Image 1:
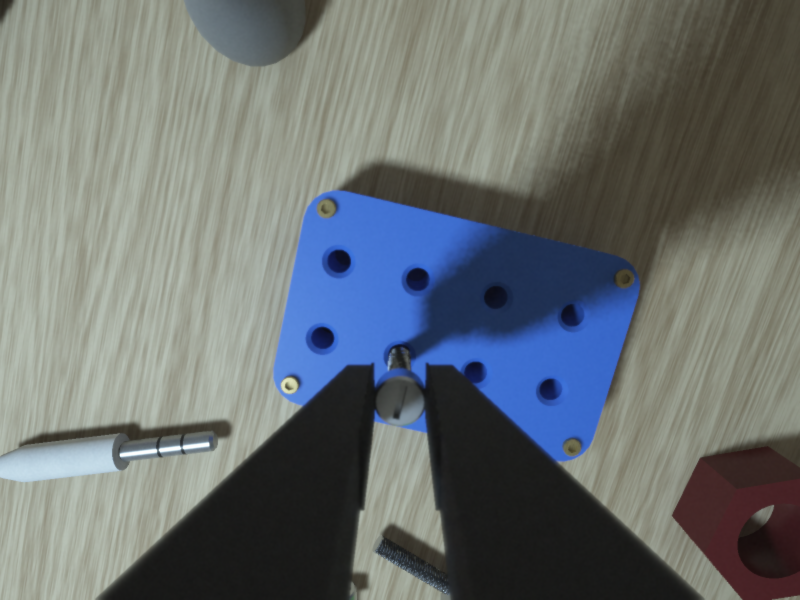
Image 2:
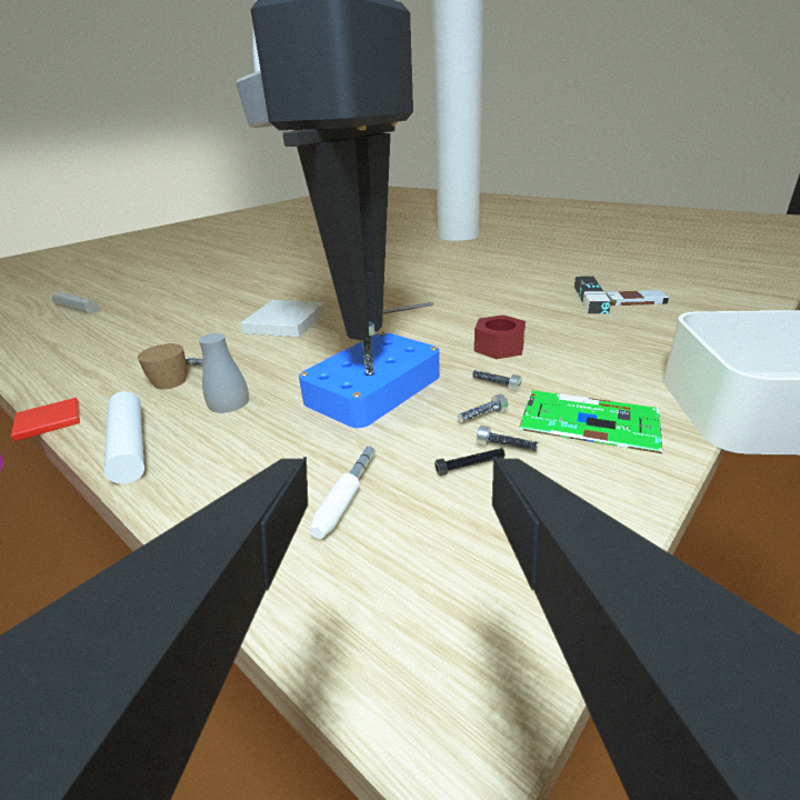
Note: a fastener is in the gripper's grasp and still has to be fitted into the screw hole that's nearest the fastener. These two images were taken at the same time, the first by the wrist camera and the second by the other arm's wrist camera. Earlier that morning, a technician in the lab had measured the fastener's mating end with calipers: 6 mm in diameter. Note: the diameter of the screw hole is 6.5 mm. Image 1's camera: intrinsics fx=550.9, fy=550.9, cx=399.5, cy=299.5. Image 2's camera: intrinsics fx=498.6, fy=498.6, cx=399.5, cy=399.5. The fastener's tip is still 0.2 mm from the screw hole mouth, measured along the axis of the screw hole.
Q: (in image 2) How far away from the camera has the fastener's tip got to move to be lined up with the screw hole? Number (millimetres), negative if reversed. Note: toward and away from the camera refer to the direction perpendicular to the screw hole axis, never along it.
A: 0
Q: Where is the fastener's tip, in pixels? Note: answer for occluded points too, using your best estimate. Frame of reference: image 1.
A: (399, 356)
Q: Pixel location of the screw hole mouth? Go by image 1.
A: (399, 356)
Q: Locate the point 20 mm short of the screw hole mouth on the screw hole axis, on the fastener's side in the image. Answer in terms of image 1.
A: (399, 379)
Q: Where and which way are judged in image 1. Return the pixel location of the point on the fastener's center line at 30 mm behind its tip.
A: (399, 394)
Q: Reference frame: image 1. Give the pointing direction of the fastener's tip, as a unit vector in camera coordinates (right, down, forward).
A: [0.00, -0.18, 0.98]
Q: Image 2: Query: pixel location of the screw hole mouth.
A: (369, 372)
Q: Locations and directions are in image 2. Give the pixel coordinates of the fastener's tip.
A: (369, 372)
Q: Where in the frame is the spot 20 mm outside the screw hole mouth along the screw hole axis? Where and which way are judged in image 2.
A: (367, 345)
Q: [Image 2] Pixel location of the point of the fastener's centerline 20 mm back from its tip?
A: (367, 345)
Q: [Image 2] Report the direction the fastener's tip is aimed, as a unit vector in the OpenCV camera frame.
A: [0.05, 0.86, 0.51]
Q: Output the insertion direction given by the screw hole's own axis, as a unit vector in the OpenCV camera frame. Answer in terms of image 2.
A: [0.05, 0.86, 0.51]
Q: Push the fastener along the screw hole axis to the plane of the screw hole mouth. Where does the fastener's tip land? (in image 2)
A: (369, 372)
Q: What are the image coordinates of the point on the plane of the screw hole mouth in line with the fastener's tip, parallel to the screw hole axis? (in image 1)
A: (399, 356)
